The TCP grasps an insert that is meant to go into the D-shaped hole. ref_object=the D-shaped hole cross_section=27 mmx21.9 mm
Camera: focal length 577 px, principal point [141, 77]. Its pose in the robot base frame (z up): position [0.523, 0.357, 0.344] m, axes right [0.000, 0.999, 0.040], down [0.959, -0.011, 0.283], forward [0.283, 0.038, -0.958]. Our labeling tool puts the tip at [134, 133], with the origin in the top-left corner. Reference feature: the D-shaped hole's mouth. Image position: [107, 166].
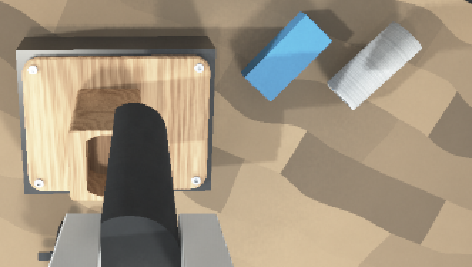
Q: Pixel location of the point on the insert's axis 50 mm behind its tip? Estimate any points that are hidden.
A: [132, 201]
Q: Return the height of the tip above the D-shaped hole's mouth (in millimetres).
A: 15.4 mm
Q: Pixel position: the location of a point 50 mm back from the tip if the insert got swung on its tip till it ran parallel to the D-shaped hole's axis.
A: [139, 200]
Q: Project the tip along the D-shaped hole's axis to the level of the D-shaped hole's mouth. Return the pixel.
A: [133, 118]
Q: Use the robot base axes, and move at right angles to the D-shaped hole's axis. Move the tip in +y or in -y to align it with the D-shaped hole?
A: -y
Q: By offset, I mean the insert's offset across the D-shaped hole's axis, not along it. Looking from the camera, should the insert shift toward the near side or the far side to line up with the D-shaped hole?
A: Far side
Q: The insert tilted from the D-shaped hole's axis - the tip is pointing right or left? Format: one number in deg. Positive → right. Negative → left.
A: 2.3
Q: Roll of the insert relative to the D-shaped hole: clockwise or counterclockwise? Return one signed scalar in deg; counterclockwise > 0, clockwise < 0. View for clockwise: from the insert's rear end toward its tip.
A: 0.0
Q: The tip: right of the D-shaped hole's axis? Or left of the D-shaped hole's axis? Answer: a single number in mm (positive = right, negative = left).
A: 10.4
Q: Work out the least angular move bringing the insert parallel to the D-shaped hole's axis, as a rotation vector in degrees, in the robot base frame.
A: [-2, 0, 0]
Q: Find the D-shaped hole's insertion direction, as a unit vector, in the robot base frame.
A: [0.00, 0.00, -1.00]
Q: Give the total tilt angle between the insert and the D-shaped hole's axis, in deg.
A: 2.3°
